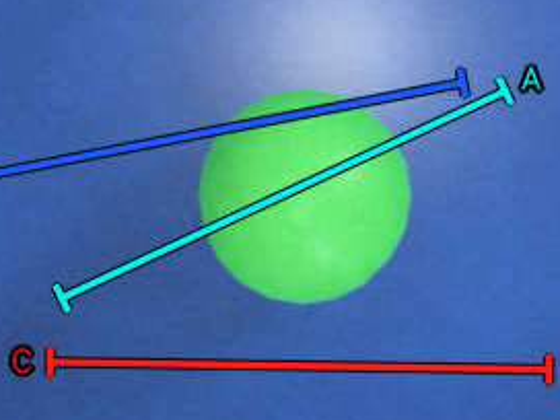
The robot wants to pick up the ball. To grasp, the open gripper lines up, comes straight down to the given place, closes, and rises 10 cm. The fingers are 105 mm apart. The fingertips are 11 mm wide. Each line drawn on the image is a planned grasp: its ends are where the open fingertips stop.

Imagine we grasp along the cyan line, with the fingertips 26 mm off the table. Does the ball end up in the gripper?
Yes
